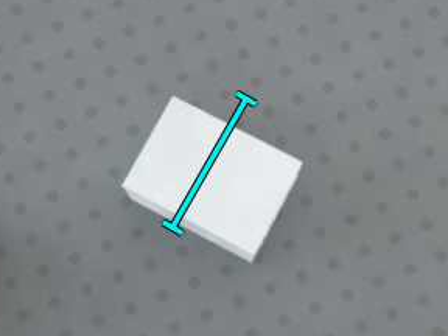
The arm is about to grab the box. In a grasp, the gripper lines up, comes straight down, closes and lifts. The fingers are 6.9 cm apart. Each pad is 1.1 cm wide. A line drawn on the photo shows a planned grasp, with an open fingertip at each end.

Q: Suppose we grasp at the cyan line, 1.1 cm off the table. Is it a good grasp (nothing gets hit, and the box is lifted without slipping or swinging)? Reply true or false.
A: true
